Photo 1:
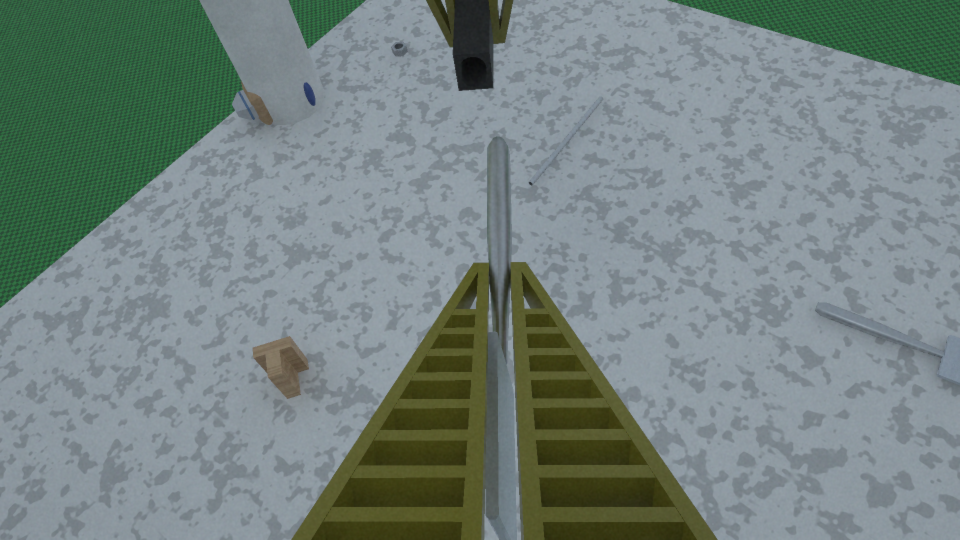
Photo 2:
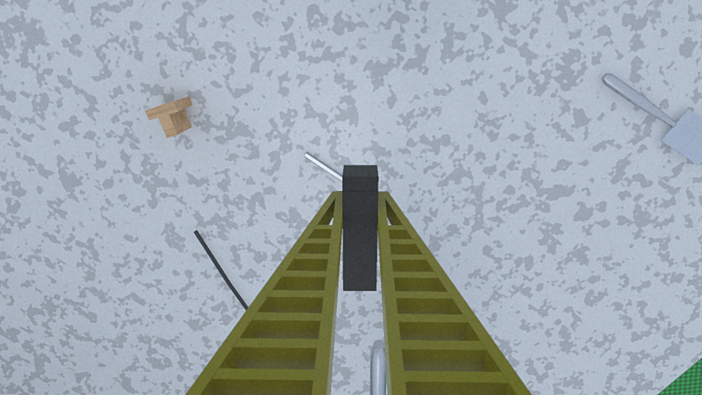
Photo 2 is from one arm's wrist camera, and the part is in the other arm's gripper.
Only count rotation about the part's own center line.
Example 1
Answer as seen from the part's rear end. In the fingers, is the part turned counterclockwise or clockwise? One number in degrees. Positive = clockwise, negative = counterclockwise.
-7.4
